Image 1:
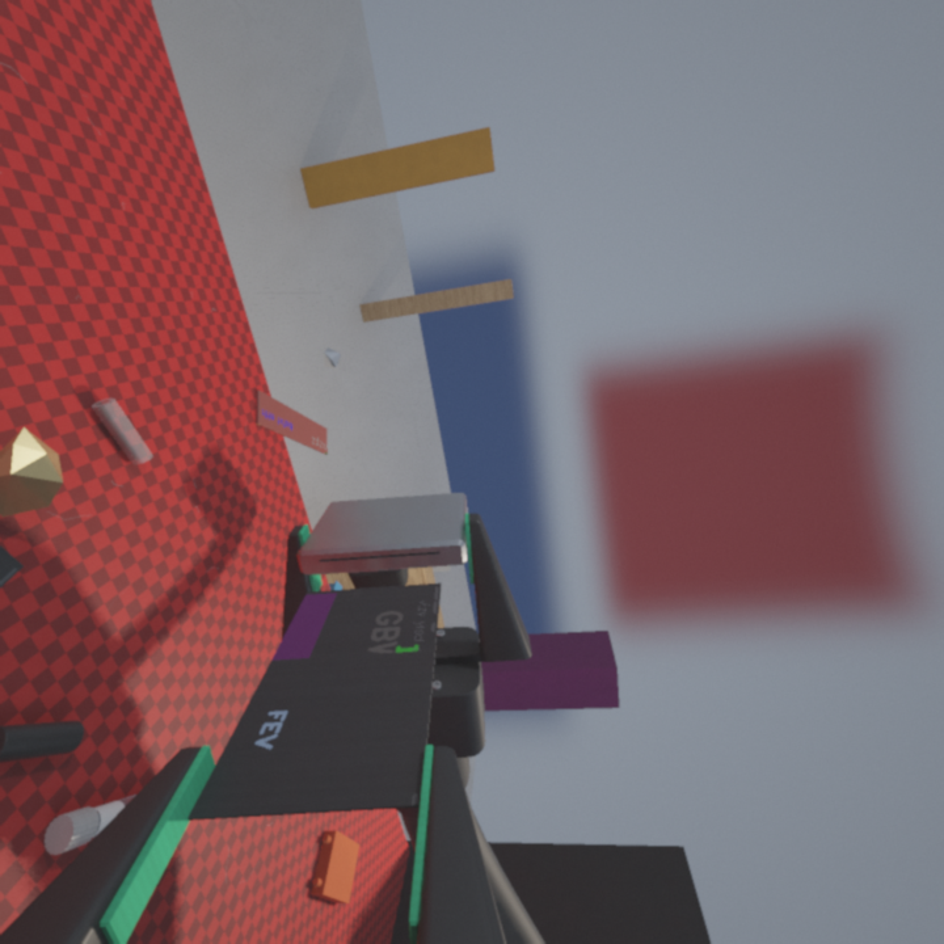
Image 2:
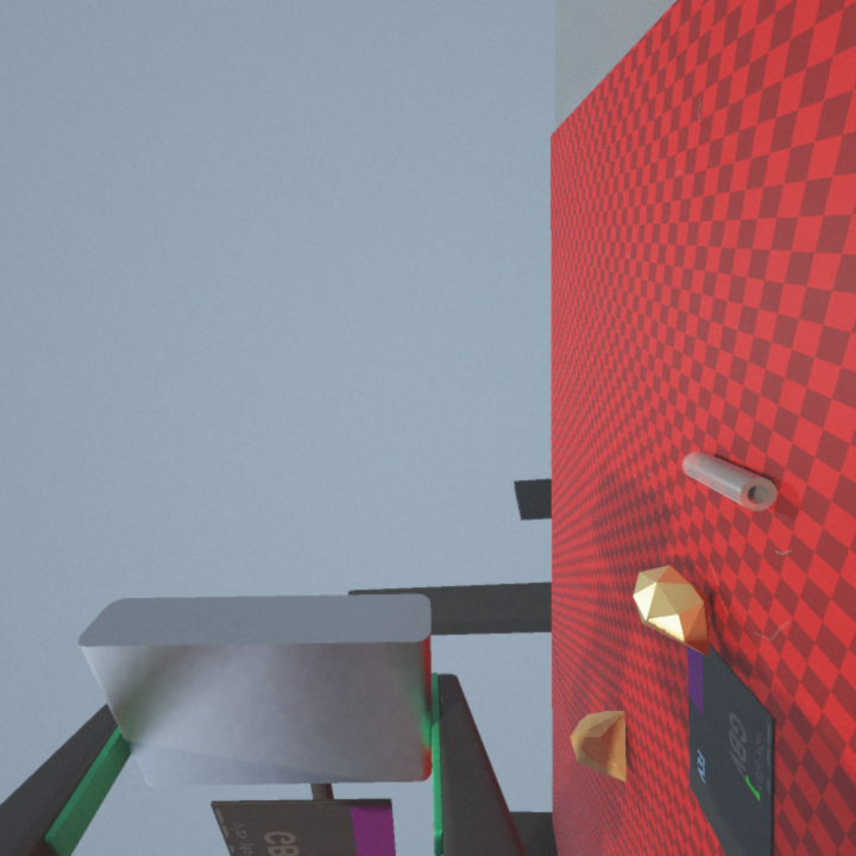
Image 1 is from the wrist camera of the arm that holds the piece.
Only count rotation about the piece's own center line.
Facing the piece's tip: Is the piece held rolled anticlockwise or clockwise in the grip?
Clockwise

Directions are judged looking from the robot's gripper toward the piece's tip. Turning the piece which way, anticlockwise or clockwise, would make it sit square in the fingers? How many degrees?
Clockwise, 5°

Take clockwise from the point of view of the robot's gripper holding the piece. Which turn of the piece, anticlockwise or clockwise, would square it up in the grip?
Clockwise
